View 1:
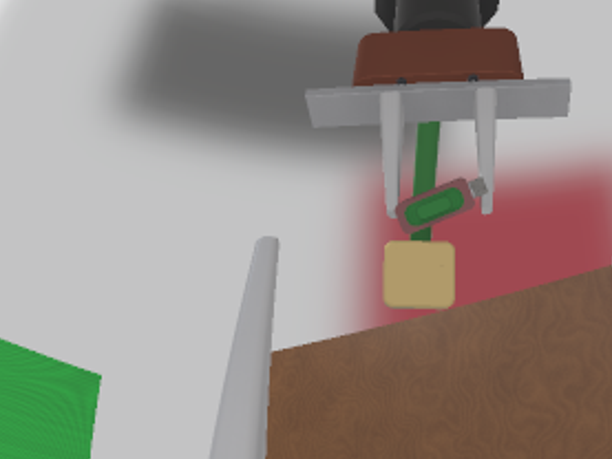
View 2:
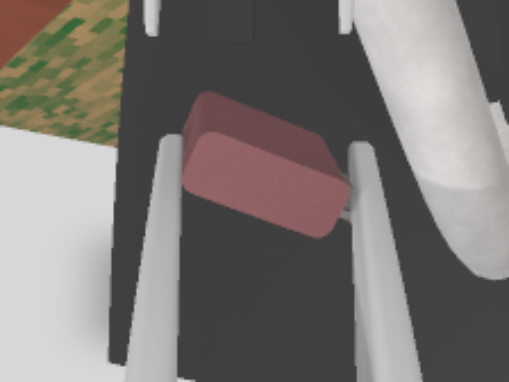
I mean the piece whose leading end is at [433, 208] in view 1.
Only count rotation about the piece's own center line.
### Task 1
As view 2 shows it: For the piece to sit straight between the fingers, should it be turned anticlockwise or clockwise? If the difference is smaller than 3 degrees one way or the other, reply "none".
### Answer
Anticlockwise
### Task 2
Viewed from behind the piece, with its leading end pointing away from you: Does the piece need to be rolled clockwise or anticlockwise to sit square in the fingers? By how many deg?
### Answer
Anticlockwise, 19.9 degrees
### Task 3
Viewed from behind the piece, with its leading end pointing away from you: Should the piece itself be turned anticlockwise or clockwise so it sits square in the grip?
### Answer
Anticlockwise
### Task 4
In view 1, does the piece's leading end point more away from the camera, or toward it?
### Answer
Toward
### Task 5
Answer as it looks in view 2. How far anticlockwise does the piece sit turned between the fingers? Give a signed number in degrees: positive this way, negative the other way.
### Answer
-19.9
